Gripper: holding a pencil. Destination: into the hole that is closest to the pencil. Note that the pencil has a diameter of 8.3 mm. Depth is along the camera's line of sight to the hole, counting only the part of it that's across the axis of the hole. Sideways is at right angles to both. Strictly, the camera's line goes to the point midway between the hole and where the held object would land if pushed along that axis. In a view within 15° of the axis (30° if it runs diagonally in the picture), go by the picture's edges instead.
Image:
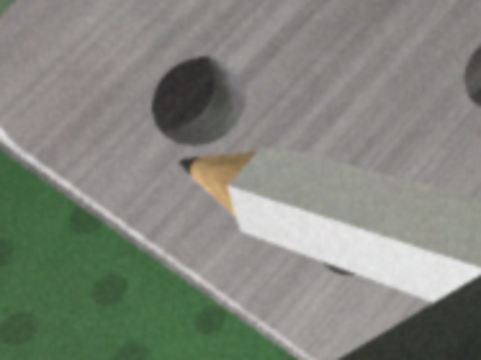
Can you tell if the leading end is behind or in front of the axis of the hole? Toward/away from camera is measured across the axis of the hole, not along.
In front
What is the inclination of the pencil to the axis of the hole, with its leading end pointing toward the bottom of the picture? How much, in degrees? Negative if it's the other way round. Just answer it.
+5
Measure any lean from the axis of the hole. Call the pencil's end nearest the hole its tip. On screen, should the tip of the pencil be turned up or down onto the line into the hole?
up
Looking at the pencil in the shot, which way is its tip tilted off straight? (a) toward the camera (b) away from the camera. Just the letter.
b
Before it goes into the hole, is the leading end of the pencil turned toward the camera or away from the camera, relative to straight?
away
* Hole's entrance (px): (200, 101)
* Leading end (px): (183, 162)
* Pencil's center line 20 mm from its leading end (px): (292, 197)
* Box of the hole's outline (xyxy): [152, 56, 245, 146]
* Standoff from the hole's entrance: 6.9 mm
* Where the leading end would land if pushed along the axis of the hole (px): (150, 145)
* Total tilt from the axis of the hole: 6°
